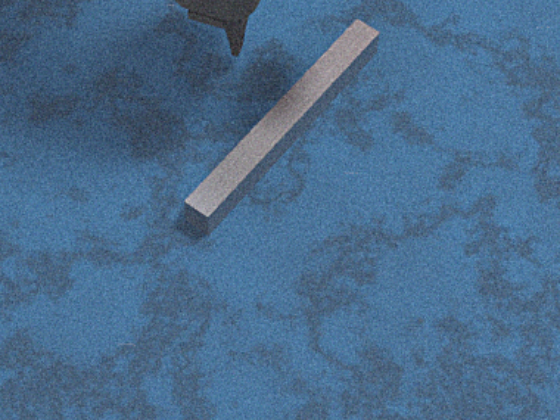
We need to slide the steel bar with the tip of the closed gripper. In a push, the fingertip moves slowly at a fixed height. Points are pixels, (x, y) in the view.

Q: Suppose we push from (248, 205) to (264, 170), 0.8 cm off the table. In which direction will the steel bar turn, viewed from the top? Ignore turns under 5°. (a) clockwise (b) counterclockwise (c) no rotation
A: c
